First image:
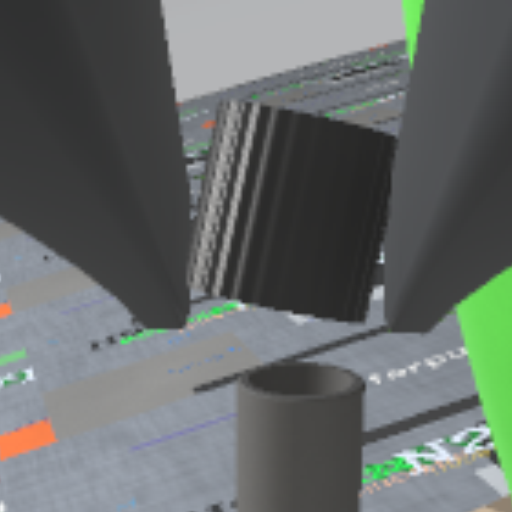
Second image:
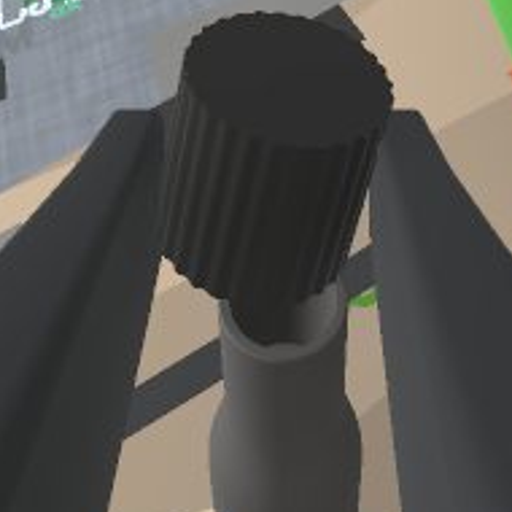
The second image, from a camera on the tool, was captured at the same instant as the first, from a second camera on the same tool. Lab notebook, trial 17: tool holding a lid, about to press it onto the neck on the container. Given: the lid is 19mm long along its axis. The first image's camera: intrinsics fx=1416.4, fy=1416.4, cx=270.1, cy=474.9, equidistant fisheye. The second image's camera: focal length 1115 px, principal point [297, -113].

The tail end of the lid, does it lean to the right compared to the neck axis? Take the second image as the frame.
Yes
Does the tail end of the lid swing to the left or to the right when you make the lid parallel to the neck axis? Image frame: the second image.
Left
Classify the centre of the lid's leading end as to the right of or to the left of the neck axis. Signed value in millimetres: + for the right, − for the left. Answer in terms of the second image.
-2.8
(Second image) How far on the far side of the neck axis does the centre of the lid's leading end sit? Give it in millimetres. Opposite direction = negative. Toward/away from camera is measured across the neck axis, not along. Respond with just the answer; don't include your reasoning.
3.4
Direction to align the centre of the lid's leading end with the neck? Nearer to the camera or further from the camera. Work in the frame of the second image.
Nearer
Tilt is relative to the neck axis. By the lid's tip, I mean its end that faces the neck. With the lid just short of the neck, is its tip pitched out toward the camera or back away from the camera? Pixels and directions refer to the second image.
Out toward the camera
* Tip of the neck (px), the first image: [300, 379]
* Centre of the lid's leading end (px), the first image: [273, 302]
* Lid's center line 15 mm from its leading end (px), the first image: [303, 161]
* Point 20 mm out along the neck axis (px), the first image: [304, 186]
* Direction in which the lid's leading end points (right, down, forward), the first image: [-0.21, 0.96, 0.18]
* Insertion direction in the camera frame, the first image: [-0.01, 0.93, 0.36]
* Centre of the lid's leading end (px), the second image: [252, 228]
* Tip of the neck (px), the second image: [283, 299]
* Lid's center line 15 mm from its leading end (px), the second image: [280, 110]
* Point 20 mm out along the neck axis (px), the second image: [281, 175]
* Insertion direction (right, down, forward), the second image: [0.00, 0.78, 0.62]
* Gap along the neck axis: 7.2 mm
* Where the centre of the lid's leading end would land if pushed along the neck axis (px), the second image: [254, 270]
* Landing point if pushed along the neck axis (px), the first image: [272, 369]
